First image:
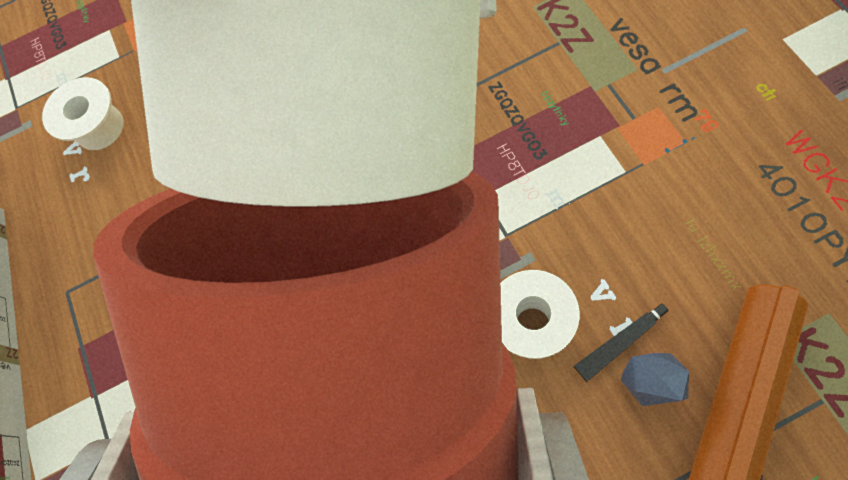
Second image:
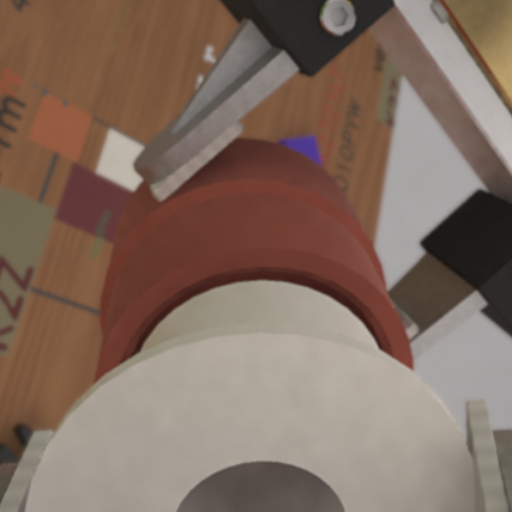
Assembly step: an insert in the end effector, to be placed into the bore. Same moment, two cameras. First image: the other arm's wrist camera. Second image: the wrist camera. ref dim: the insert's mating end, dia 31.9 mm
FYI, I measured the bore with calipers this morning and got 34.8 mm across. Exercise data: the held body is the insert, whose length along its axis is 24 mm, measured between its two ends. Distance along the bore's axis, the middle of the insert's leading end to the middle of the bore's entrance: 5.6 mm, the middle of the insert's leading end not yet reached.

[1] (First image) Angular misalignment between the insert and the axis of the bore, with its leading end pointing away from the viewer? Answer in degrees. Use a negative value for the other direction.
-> -1
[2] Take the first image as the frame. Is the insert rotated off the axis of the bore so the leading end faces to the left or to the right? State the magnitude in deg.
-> 5 degrees left
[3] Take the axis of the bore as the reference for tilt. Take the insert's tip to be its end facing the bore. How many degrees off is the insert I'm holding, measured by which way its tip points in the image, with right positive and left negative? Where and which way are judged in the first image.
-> -5°
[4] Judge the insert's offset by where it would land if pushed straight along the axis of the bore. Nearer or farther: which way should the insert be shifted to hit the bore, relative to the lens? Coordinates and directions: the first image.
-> Farther
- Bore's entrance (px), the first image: (304, 206)
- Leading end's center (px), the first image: (319, 160)
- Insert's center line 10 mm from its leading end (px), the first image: (315, 60)
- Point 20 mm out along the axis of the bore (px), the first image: (276, 14)
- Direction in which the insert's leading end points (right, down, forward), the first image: [-0.02, 0.94, 0.34]
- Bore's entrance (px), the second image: (259, 393)
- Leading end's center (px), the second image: (261, 398)
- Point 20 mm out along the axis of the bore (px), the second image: (274, 497)
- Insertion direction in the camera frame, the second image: [-0.19, -0.36, 0.91]
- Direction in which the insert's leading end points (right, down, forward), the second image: [-0.11, -0.32, 0.94]
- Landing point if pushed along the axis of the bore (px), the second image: (257, 373)
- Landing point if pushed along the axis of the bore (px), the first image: (325, 210)
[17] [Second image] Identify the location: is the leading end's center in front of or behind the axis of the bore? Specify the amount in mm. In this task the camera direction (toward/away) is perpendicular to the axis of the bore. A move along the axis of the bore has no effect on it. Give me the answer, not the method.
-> 3 mm in front
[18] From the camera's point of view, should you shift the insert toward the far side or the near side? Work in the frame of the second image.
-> The far side
